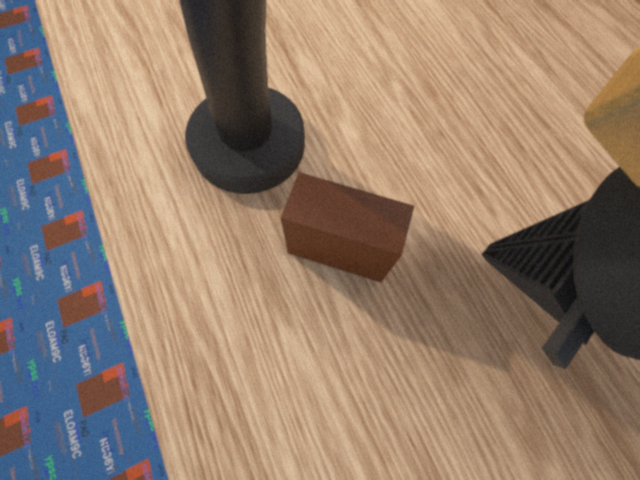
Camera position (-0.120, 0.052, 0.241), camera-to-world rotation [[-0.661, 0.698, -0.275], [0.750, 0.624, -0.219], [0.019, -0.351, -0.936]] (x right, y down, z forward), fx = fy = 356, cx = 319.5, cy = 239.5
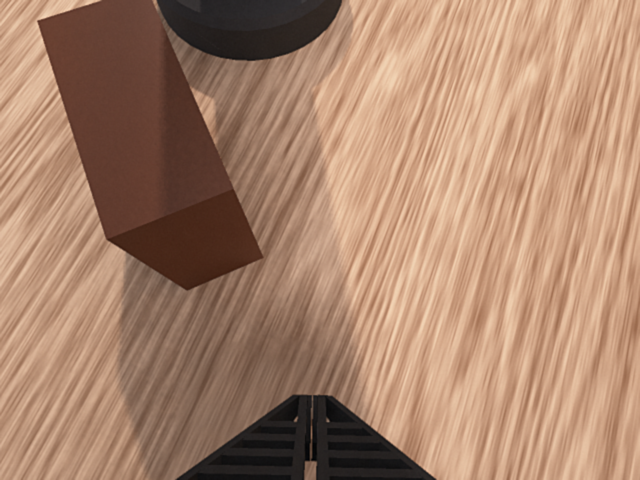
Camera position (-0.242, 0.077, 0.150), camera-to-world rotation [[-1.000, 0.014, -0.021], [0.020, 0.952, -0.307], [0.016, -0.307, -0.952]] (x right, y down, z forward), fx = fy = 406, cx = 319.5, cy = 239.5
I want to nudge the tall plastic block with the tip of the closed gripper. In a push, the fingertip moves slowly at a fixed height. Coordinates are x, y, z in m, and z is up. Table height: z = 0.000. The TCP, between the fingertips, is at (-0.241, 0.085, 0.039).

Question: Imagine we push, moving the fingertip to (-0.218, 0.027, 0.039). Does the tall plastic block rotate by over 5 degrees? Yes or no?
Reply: Yes
